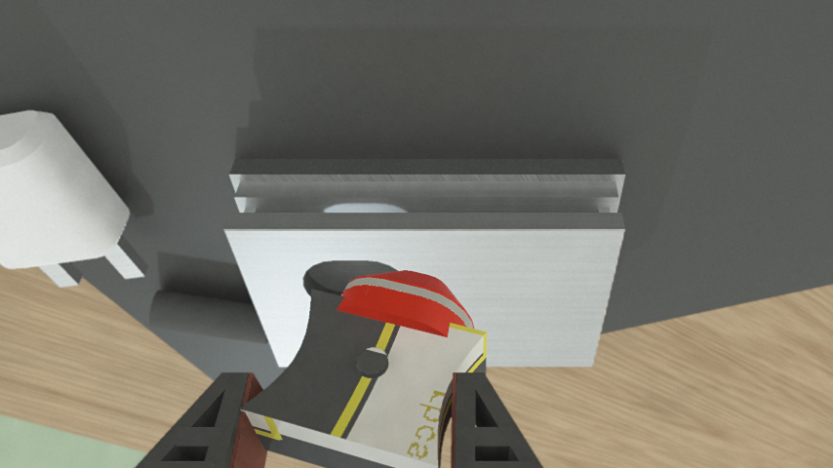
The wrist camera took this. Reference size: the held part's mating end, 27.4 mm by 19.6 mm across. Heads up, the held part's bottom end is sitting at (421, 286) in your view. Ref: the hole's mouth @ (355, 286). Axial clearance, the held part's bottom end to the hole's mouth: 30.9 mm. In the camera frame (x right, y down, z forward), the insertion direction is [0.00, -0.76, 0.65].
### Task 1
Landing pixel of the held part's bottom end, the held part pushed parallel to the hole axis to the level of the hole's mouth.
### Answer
(428, 186)

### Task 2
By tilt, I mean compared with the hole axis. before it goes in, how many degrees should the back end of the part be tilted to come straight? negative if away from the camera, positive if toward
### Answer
+3.3°

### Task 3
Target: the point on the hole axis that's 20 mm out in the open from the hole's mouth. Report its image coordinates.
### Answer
(346, 345)

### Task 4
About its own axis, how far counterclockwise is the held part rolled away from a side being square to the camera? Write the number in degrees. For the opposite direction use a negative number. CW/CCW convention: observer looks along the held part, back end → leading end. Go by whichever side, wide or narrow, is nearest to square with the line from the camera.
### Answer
19.1

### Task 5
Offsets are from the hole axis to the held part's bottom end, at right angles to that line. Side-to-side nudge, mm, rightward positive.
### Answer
-15.3 mm

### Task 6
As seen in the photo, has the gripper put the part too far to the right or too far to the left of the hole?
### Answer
It has put it too far to the right.

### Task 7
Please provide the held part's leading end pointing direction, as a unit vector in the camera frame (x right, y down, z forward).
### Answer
[0.29, -0.73, 0.62]

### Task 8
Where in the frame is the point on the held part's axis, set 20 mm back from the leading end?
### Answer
(384, 365)

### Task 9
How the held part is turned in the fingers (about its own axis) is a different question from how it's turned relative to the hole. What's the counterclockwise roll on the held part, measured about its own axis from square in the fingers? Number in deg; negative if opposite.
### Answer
0.0

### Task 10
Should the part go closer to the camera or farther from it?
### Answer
Farther

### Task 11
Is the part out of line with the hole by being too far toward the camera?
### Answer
Yes
